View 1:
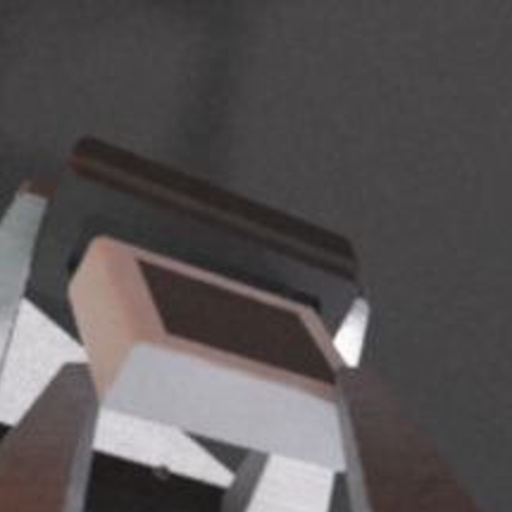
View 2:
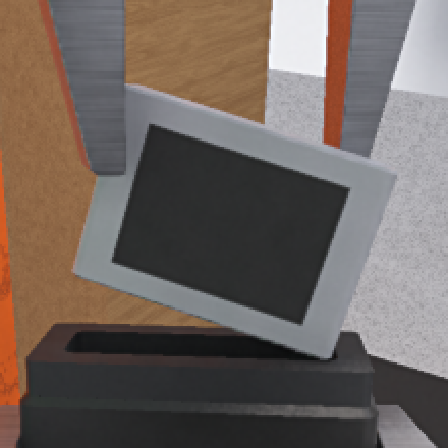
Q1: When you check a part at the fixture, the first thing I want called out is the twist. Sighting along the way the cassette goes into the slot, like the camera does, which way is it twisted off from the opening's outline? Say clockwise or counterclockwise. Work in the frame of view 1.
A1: clockwise
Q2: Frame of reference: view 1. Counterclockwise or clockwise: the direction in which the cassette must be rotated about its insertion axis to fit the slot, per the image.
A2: counterclockwise
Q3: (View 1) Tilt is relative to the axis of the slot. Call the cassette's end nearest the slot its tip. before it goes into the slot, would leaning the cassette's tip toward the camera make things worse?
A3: yes
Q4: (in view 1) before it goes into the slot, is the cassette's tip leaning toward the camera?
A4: yes
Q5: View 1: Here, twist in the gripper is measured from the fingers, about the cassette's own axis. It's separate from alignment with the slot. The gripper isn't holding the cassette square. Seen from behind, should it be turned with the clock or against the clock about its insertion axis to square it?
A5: It should be turned against the clock.
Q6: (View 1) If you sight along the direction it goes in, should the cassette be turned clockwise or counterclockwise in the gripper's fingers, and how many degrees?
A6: Counterclockwise, 28 degrees
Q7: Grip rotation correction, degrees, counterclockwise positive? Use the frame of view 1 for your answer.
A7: +28°
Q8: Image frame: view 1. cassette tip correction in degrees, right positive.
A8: 15
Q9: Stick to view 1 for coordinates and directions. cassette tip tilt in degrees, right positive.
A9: -15
